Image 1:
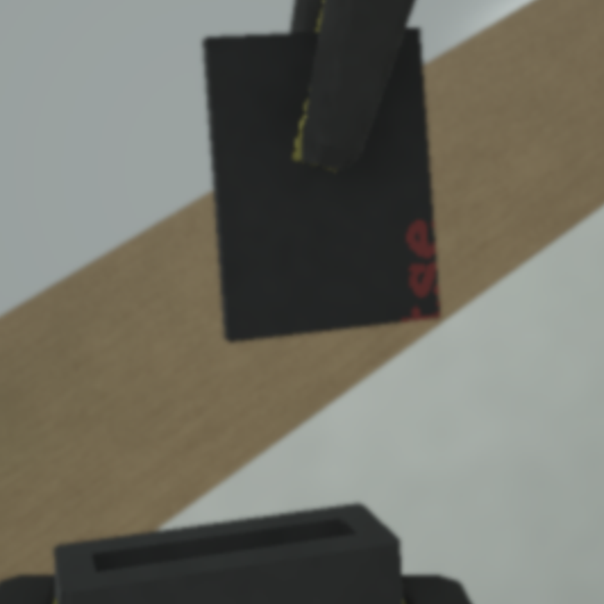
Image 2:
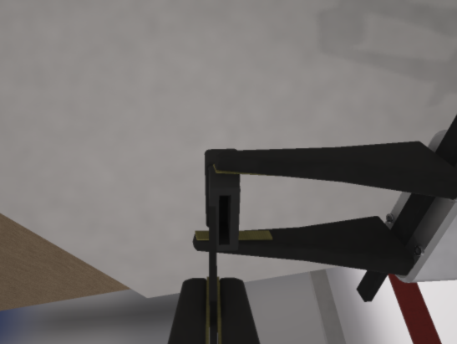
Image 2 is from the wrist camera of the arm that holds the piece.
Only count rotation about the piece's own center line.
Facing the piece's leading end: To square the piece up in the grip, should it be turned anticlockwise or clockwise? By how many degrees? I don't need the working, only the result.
0 degrees
